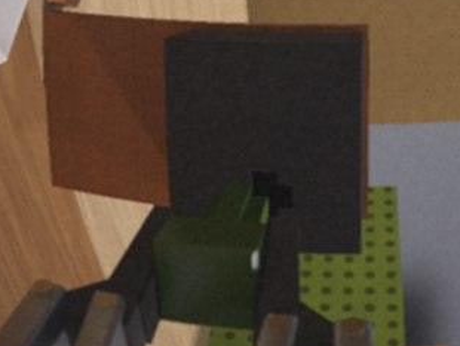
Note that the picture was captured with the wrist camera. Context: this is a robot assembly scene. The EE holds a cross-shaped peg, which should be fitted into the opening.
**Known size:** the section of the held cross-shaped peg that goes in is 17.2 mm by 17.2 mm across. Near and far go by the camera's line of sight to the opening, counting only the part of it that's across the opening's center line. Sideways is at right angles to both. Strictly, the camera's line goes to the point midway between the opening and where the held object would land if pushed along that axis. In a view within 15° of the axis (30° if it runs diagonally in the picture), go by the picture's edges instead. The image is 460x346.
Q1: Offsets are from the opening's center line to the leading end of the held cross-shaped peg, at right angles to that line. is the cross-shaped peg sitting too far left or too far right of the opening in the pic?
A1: too far left

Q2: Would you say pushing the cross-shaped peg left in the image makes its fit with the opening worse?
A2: Yes

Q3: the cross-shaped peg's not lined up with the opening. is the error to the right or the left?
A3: to the left

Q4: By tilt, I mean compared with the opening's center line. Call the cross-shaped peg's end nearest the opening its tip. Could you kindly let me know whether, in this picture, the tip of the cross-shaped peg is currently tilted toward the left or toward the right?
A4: The tip is tilted toward the left.

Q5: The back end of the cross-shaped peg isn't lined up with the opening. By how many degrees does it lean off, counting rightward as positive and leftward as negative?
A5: +2°

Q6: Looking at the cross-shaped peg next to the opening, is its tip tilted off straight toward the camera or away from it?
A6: Its tip is tilted off away from the camera.

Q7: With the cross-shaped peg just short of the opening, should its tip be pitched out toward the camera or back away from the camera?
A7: Out toward the camera

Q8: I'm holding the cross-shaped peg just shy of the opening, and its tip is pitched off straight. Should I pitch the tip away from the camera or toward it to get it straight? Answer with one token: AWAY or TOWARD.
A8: TOWARD
